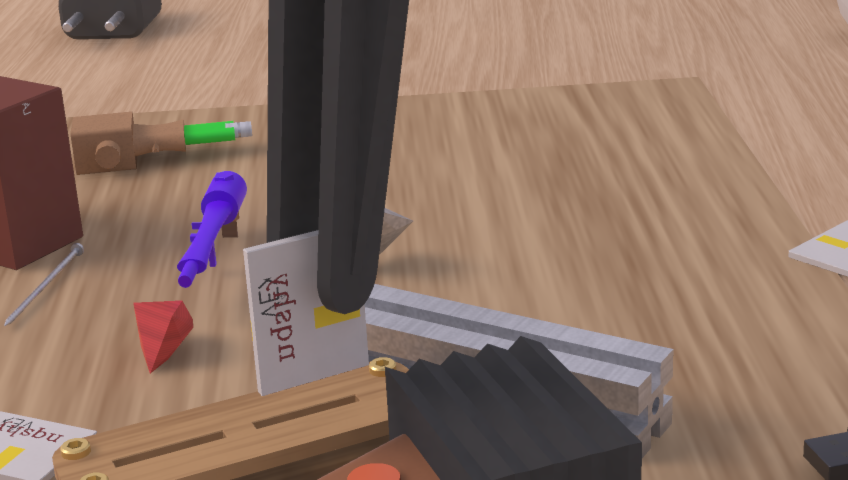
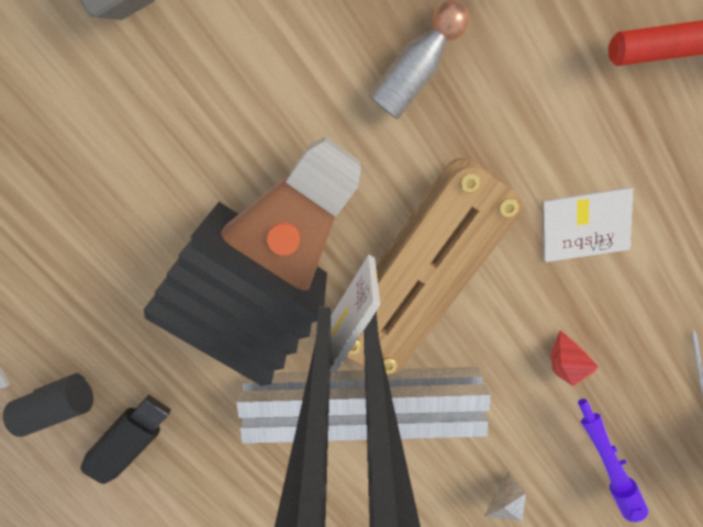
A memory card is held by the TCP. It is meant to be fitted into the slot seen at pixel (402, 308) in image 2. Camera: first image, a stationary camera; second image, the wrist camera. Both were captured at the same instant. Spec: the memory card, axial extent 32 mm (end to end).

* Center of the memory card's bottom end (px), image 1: [314, 379]
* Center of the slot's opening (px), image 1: [306, 411]
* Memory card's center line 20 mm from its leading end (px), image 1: [306, 291]
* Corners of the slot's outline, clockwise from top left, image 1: [252, 422], [355, 394], [360, 400], [257, 428]
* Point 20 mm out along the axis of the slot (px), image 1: [299, 332]
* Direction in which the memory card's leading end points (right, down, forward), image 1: [0.05, 0.92, 0.40]
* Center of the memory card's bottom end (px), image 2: [352, 287]
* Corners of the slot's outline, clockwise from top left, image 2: [418, 280], [425, 284], [386, 335], [379, 331]
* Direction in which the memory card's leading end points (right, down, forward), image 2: [0.00, -0.39, 0.92]
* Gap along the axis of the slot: 22.5 mm
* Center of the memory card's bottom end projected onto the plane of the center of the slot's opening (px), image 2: [351, 260]
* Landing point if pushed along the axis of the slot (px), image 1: [322, 472]

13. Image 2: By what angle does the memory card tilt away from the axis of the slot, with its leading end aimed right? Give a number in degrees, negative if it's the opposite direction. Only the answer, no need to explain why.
0.0

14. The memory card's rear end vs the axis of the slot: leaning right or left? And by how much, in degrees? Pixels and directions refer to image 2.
0.0°

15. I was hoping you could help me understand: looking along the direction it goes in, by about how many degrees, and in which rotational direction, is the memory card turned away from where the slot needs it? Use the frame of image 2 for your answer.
2.7° counterclockwise

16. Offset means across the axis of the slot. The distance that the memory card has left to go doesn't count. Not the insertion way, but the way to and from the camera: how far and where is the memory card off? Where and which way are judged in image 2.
21.5 mm too close to the camera

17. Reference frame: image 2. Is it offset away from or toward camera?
Toward

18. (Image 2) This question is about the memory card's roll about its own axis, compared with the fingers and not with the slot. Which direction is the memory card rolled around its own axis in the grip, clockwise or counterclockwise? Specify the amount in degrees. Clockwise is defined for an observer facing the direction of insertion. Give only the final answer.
29.0° clockwise
